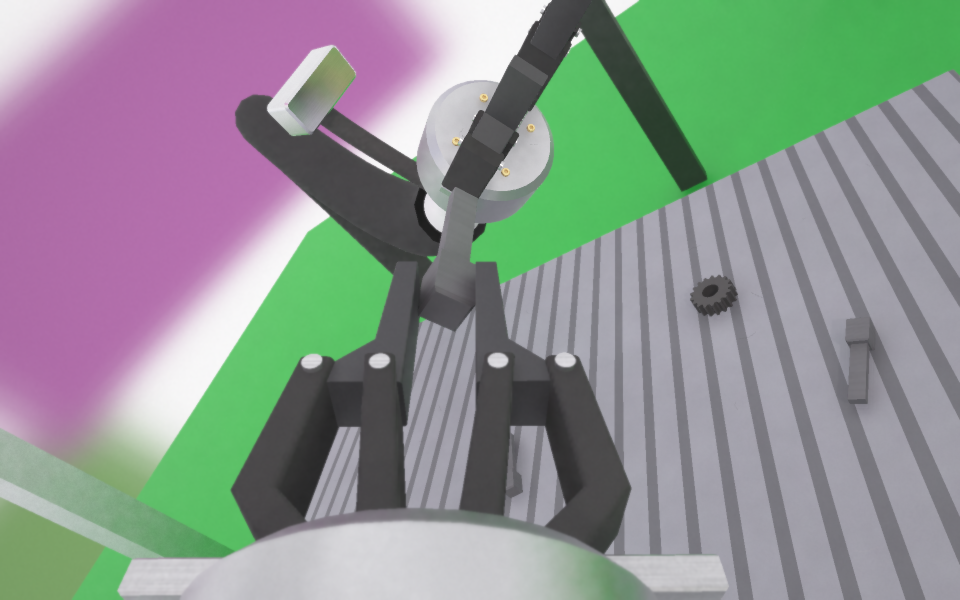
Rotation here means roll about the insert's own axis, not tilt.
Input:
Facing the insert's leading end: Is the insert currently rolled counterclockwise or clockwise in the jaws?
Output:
Counterclockwise
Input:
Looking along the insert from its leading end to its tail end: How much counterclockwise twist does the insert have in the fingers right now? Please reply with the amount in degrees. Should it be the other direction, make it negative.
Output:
29
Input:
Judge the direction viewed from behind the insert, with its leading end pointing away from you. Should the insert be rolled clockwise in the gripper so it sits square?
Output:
No
